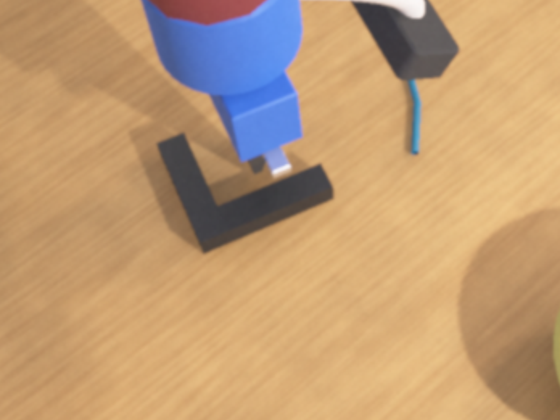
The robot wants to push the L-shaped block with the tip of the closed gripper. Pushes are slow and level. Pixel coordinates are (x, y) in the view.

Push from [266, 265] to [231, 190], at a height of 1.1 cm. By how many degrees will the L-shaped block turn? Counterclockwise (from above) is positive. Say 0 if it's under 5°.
0
